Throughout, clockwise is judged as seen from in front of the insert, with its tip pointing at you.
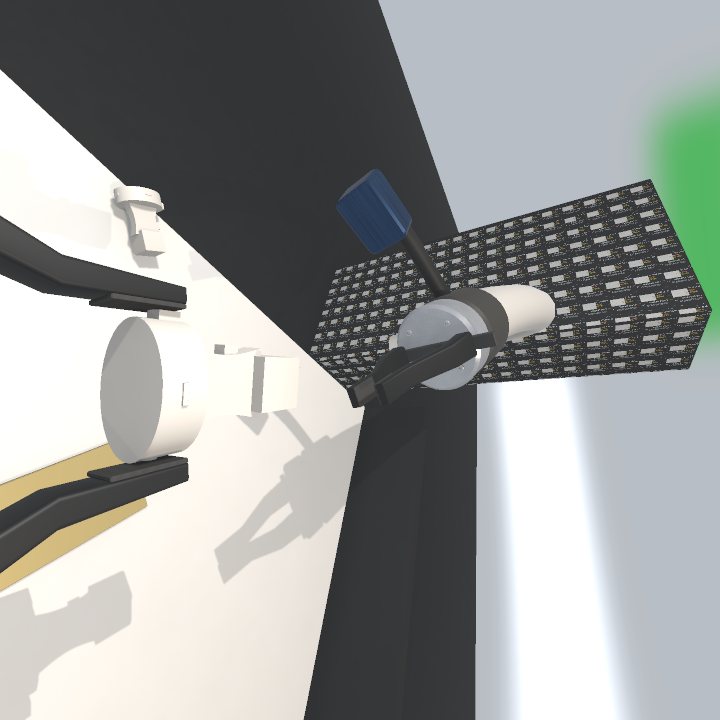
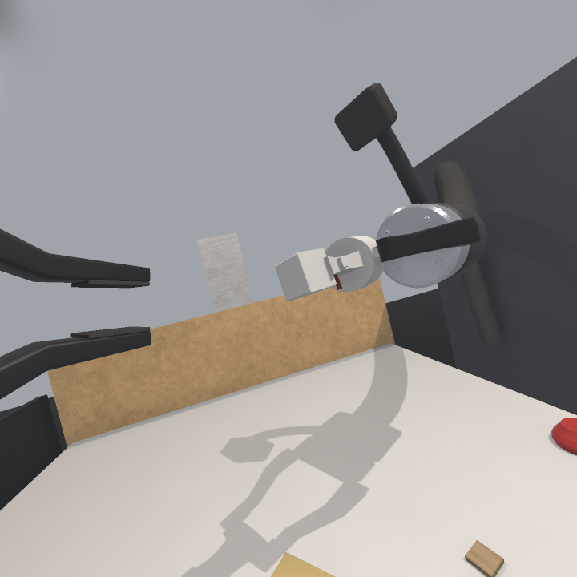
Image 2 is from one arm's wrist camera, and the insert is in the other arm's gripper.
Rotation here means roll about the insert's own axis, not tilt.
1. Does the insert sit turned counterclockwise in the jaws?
Yes
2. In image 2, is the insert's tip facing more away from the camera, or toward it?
Toward
